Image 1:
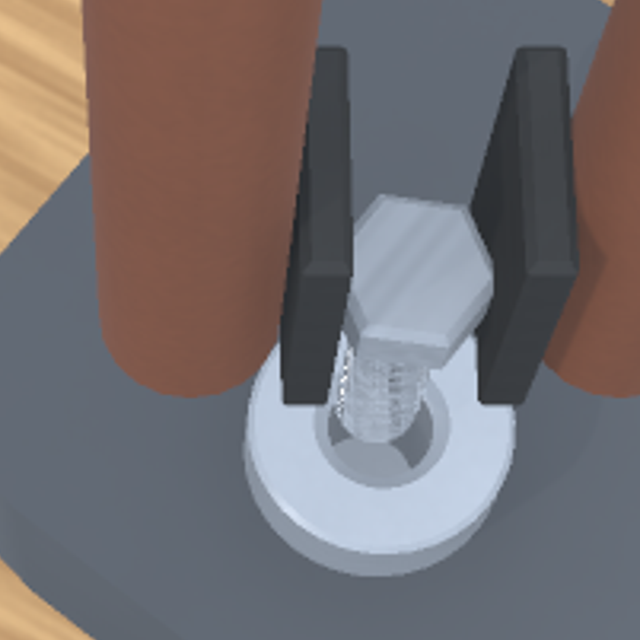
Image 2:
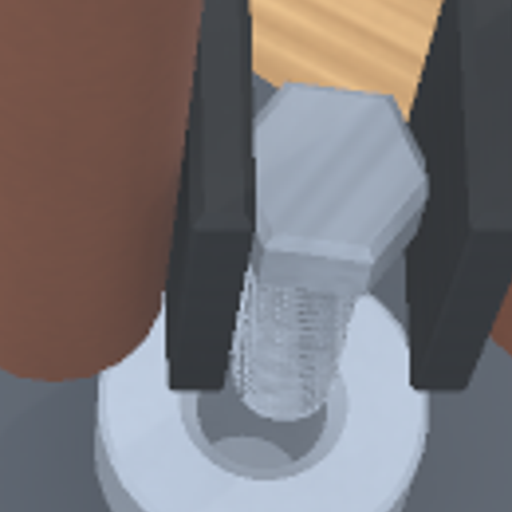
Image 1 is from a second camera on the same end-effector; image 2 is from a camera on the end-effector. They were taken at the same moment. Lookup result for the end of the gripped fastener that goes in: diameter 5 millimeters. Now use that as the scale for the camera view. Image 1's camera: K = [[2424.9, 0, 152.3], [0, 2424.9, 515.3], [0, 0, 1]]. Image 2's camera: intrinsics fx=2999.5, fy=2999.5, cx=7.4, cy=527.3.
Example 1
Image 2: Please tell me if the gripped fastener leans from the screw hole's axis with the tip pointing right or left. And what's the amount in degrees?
0°
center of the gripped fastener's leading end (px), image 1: [375, 405]
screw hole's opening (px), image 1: [381, 422]
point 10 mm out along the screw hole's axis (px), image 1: [397, 369]
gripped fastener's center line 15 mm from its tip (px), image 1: [400, 318]
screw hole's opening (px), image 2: [263, 401]
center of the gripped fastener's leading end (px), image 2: [282, 376]
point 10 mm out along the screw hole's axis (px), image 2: [280, 320]
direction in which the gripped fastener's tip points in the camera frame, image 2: [0.00, 0.34, 0.94]
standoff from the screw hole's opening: 3.3 mm
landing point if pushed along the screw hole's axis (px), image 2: [276, 401]
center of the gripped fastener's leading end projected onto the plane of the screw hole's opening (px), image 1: [371, 422]
